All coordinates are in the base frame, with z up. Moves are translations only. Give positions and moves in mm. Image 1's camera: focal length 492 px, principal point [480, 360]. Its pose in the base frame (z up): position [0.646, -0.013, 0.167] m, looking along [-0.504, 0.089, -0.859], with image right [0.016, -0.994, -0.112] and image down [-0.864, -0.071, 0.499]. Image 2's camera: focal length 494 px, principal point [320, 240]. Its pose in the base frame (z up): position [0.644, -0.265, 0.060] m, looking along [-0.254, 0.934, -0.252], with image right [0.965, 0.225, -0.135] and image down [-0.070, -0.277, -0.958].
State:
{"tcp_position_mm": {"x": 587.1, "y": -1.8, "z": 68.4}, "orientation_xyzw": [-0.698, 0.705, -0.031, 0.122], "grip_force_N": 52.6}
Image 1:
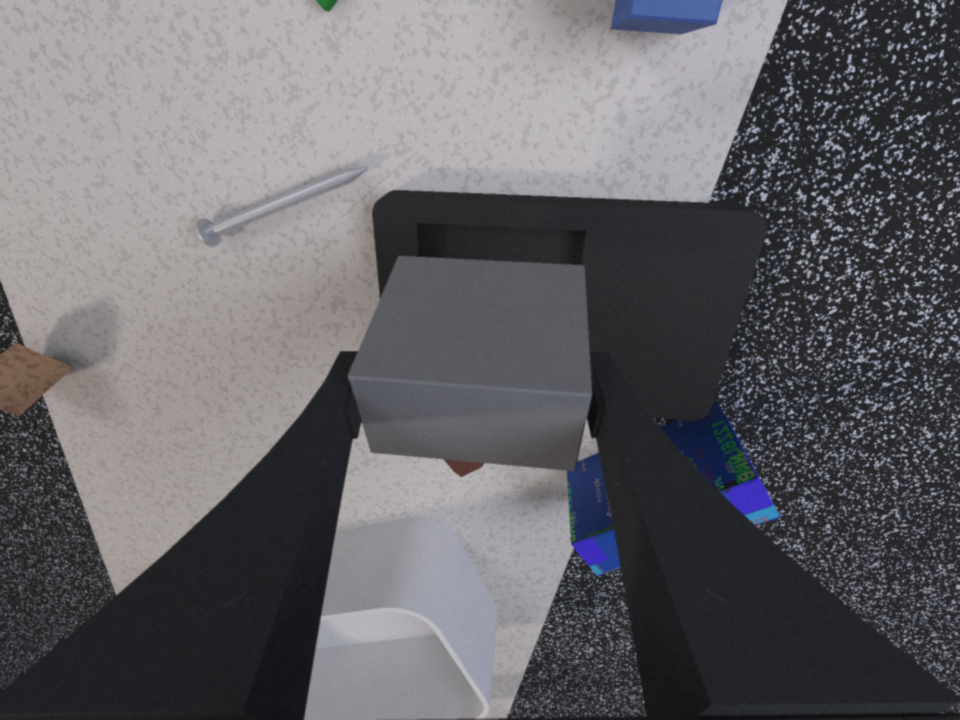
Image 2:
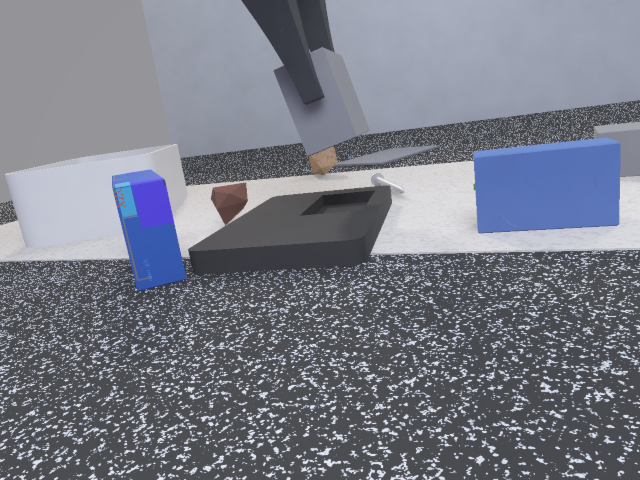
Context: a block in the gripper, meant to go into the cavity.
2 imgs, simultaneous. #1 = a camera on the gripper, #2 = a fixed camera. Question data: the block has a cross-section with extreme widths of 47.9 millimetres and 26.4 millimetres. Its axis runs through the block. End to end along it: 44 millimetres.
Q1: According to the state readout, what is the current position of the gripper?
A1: {"x": 587.1, "y": -1.8, "z": 68.4}
